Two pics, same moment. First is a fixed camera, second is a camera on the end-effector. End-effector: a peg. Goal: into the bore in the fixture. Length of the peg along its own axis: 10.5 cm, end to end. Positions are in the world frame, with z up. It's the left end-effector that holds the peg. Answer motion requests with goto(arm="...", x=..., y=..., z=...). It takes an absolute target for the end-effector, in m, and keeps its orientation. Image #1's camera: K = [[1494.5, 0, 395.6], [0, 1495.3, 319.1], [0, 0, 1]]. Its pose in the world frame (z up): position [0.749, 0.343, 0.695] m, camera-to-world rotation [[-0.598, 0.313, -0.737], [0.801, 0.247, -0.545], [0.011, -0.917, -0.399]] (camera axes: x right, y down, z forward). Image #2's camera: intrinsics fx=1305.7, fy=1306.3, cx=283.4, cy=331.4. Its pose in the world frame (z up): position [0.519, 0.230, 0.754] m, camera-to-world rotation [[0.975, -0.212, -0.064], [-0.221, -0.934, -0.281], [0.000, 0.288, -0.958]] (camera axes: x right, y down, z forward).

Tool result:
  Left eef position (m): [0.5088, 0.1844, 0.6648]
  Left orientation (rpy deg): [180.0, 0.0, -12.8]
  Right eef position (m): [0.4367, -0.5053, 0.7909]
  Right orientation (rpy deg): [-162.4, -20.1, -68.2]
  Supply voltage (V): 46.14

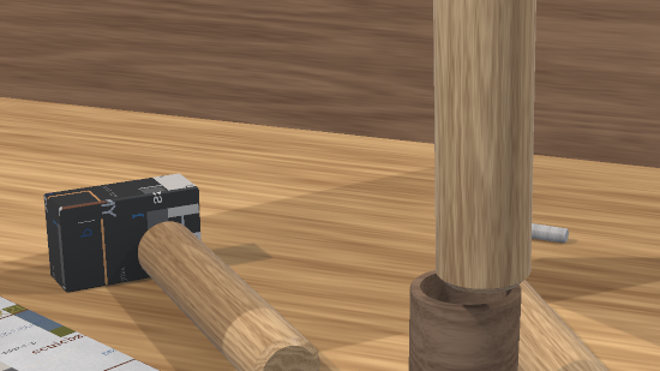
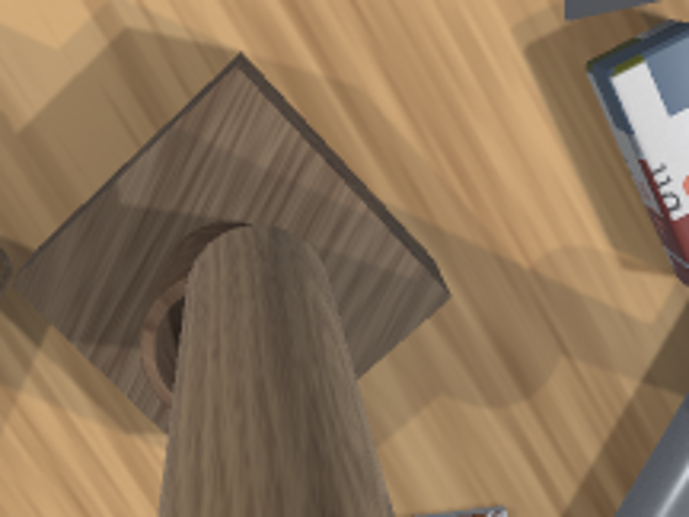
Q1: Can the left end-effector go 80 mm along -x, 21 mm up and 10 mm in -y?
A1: goto(arm="left", x=0.4288, y=0.1744, z=0.6858)

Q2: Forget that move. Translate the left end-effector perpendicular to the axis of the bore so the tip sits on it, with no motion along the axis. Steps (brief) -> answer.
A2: Now at [0.5088, 0.1844, 0.6648]
Move by [-0.0077, -0.0094, 0.0000]
x: 0.5088 - 0.0077 = 0.5011
y: 0.1844 - 0.0094 = 0.1750
z: 0.6648 + 0.0000 = 0.6648
=> goto(arm="left", x=0.5011, y=0.1750, z=0.6648)
